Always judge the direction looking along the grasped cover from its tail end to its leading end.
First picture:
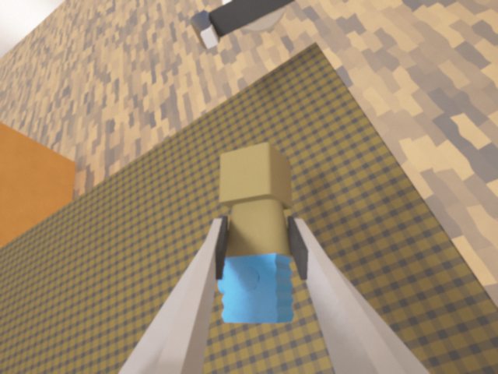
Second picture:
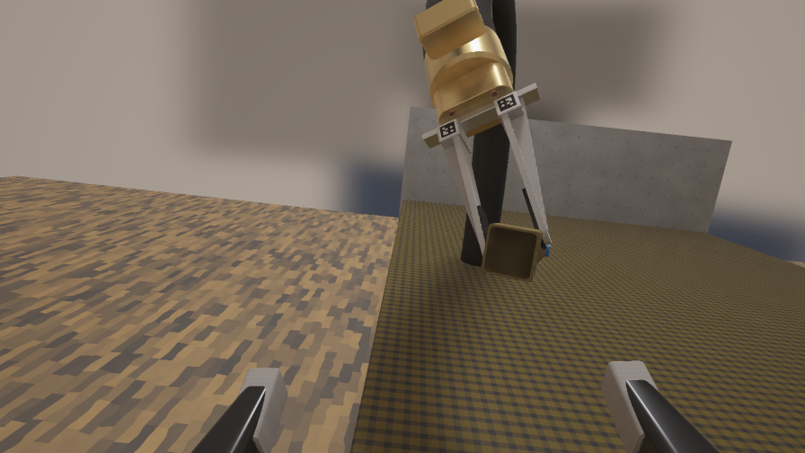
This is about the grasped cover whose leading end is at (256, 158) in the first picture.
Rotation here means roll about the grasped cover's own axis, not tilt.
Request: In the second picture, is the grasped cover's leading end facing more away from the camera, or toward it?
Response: toward
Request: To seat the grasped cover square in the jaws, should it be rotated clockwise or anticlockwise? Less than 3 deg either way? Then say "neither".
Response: clockwise
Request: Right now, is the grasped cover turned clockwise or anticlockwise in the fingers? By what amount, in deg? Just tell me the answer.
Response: anticlockwise, 30 deg
